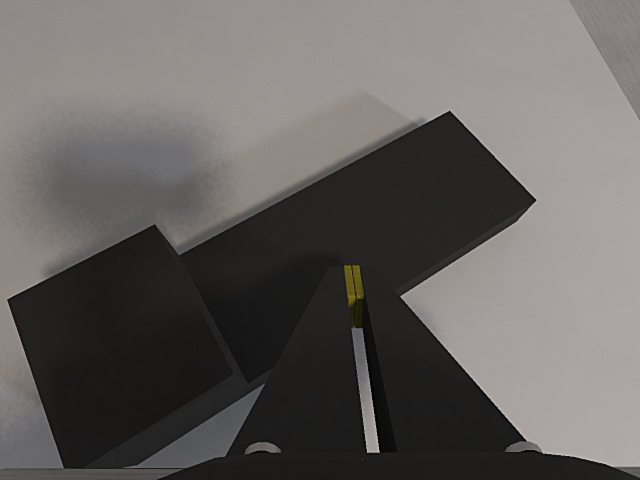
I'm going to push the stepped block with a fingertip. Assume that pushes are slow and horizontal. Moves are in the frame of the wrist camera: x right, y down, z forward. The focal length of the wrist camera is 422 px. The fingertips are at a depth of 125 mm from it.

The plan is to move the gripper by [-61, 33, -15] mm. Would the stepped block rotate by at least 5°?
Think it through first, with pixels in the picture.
The push goes from [350, 280] to [120, 412].
In the picture, it goes mostly left.
The center of mass is at [274, 282]. Projected to the push's height, it's at [268, 260].
The push's line passes below the center of mass.
Pushing left, below the center of mass, turns it clockwise.
Answer: Yes

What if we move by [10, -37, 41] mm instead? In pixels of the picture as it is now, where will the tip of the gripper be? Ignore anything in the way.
[367, 176]

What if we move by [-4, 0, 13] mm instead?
[335, 275]

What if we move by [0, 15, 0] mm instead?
[350, 329]

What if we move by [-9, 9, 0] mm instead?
[320, 310]
